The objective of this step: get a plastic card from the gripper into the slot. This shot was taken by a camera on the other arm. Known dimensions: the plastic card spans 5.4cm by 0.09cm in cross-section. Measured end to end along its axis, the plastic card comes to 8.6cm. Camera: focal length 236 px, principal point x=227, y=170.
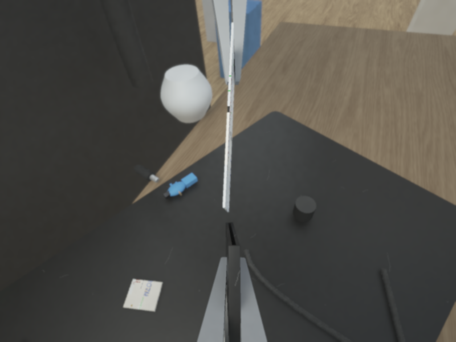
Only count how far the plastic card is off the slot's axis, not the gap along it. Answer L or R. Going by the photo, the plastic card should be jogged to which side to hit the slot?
R

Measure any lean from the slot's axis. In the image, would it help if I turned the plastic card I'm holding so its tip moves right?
Yes

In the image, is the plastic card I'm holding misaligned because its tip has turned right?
No

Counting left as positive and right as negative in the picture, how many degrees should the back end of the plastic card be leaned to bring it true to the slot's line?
2.9°

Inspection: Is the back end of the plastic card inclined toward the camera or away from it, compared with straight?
The back end is inclined 7.6° away from the camera.
